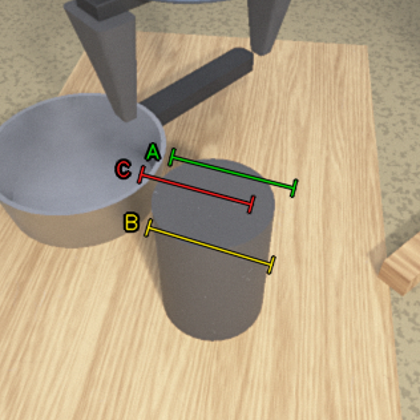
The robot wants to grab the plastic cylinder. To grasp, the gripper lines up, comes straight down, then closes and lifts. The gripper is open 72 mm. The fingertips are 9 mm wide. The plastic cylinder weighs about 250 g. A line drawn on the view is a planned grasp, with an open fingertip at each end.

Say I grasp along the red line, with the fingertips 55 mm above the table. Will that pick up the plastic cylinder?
No.
